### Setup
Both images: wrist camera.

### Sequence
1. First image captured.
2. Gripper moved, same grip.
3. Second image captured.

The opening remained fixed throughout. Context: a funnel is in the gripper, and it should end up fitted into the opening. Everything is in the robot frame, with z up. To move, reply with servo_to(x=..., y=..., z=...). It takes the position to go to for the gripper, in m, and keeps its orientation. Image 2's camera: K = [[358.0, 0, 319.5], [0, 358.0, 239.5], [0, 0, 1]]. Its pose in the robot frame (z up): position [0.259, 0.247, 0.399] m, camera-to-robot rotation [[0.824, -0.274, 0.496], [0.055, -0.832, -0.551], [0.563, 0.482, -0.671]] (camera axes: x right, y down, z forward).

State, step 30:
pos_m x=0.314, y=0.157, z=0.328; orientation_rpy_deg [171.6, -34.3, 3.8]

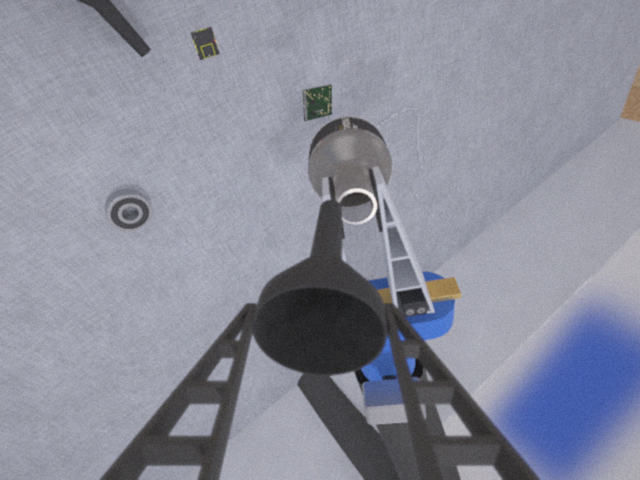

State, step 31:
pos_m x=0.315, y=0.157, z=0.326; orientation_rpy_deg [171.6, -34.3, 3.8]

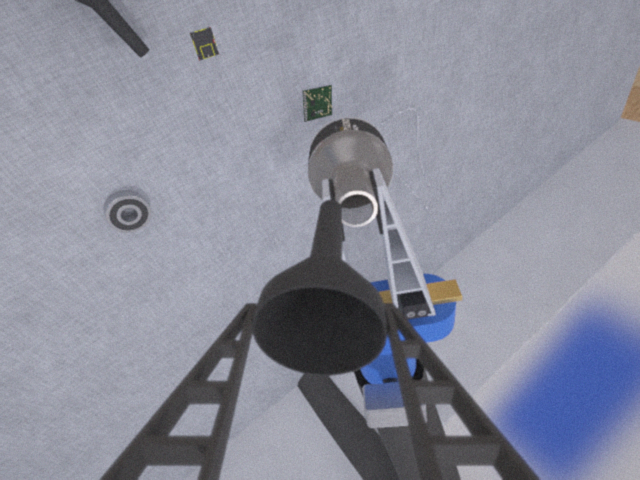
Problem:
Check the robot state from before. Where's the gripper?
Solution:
x=0.315, y=0.157, z=0.326
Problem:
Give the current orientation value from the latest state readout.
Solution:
[171.6, -34.3, 3.8]
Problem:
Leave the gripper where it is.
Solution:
servo_to(x=0.315, y=0.157, z=0.326)
